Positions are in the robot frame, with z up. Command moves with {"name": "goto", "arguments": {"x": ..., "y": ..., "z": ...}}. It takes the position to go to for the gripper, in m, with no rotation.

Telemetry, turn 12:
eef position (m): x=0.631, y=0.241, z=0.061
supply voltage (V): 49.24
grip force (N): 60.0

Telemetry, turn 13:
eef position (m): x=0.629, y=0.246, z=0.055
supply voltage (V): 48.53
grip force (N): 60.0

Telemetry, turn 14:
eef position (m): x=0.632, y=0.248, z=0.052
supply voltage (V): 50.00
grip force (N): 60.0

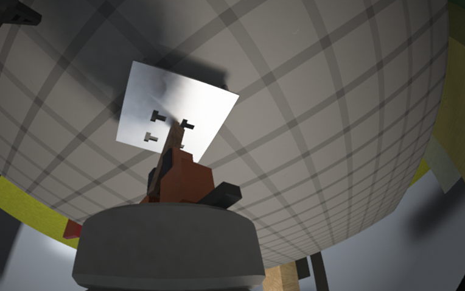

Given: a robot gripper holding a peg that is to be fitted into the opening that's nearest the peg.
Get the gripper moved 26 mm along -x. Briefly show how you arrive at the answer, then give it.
Now at x=0.632, y=0.248, z=0.052
Move by x=-0.026, y=0.000, z=0.000
x: 0.632 - 0.026 = 0.606
y: 0.248 + 0.000 = 0.248
z: 0.052 + 0.000 = 0.052
So: {"name": "goto", "arguments": {"x": 0.606, "y": 0.248, "z": 0.052}}
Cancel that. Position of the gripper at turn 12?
x=0.631, y=0.241, z=0.061
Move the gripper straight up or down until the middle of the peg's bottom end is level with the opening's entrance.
{"name": "goto", "arguments": {"x": 0.632, "y": 0.248, "z": 0.051}}
